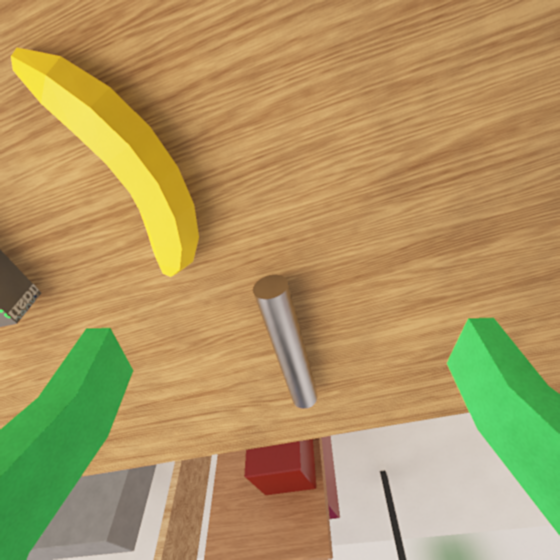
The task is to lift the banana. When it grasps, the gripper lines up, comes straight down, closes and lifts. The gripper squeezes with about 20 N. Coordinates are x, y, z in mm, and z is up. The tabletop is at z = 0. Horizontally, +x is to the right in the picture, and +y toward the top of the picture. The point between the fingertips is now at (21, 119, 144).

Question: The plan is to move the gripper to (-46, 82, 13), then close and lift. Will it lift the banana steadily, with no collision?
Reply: Yes.
